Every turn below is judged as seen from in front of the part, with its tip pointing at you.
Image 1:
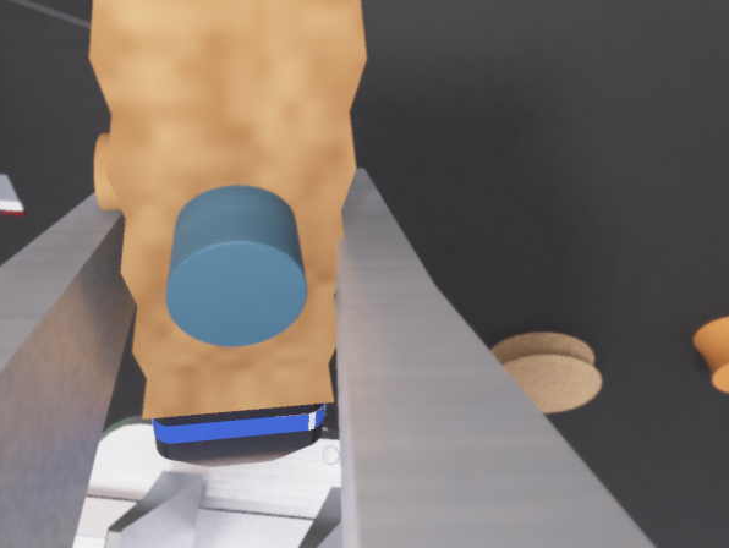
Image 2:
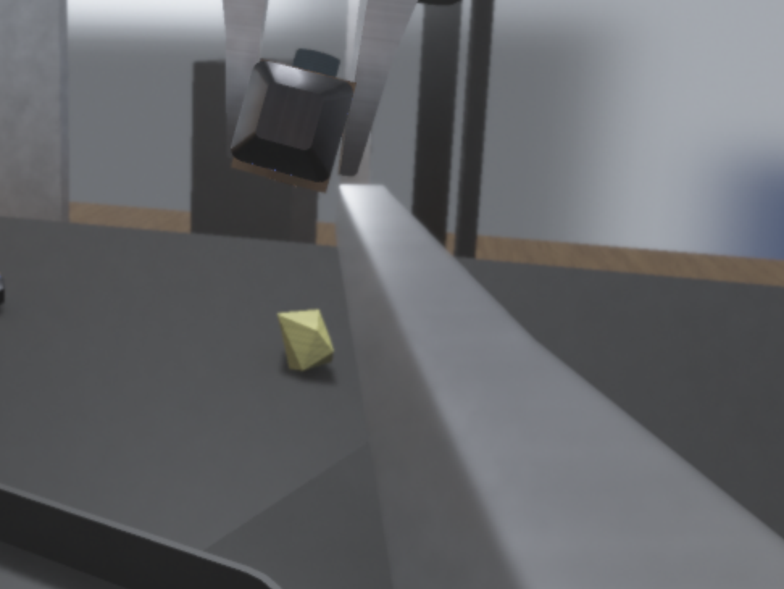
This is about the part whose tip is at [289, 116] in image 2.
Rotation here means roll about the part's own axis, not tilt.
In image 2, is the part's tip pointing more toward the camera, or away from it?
toward
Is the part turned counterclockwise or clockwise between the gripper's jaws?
clockwise
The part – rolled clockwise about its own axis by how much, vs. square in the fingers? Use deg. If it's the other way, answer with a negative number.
7
